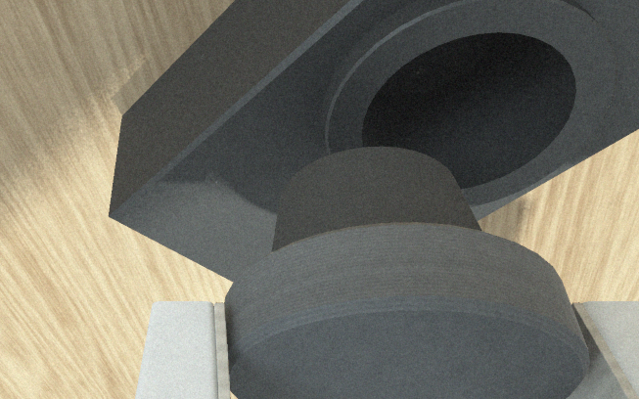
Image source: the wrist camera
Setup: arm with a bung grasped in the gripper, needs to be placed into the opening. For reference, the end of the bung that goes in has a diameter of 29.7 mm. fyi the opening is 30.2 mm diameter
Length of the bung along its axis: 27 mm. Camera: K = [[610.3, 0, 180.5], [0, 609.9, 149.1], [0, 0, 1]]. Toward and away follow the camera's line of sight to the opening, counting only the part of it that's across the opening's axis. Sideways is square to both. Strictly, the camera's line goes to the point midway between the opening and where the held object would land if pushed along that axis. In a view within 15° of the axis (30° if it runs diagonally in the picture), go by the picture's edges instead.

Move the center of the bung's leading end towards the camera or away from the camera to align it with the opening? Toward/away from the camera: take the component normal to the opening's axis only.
Towards
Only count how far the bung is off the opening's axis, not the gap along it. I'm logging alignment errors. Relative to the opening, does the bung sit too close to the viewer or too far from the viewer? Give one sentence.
It sits too far from the viewer.
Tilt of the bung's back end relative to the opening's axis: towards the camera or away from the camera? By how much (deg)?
Away, 4°
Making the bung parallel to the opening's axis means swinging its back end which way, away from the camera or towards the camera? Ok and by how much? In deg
Towards, 4°
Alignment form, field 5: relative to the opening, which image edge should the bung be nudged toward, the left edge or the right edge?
Right edge
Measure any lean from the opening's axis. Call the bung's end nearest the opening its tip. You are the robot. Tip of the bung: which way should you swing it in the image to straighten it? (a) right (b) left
b
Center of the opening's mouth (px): (465, 120)
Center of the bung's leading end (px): (366, 203)
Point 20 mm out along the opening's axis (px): (518, 222)
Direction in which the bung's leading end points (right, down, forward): [0.07, -0.75, 0.66]
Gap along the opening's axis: 8.4 mm
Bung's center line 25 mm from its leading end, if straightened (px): (410, 358)
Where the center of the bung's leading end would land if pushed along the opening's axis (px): (354, 164)
